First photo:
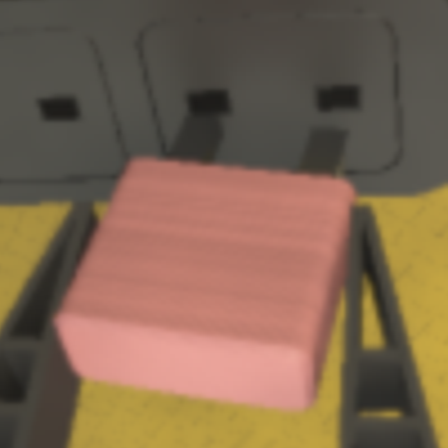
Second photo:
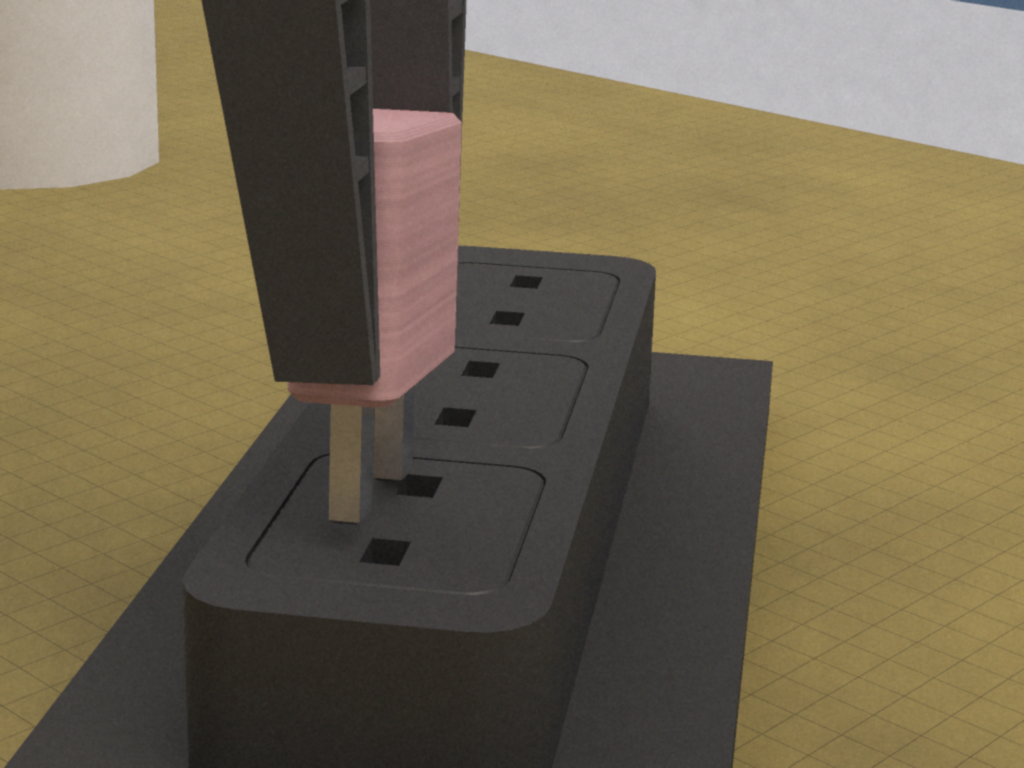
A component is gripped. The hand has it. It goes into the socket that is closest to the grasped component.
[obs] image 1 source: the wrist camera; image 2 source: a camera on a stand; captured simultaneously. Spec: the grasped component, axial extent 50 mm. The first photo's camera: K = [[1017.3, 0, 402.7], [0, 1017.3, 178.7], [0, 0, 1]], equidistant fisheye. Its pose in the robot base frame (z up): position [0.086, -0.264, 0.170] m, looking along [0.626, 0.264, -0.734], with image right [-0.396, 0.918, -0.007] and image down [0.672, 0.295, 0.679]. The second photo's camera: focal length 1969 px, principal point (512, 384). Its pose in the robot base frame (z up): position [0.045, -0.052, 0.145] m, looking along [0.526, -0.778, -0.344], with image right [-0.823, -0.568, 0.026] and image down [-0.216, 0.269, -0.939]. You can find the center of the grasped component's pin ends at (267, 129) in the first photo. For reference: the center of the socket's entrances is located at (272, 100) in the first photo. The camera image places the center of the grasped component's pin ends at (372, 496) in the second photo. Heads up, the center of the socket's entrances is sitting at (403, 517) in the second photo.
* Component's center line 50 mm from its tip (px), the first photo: (181, 369)
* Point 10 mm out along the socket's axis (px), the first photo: (266, 139)
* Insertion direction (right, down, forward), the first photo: [0.01, -0.68, 0.73]
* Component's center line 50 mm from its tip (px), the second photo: (381, 121)
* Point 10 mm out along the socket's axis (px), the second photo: (403, 447)
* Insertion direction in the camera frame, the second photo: [-0.03, 0.94, 0.34]
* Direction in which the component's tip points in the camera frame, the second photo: [-0.04, 0.98, 0.21]
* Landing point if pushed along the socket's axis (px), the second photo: (372, 511)
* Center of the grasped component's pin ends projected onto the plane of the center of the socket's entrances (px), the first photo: (269, 121)
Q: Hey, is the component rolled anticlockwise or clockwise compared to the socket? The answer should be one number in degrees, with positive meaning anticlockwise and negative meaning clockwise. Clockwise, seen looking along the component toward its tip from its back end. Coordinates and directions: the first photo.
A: -2
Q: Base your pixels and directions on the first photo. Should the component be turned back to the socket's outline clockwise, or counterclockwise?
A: counterclockwise
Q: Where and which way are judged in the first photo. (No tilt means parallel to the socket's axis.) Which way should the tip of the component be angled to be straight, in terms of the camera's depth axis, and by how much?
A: Away from the camera, 3°
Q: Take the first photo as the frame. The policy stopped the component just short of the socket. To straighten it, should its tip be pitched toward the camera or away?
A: Its tip should be pitched away from the camera.
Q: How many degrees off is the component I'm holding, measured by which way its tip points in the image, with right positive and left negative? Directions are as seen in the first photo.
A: 8°
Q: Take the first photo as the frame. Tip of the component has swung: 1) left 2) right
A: 2
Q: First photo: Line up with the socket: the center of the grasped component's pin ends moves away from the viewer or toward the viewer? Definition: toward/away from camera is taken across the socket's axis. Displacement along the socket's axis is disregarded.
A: Toward
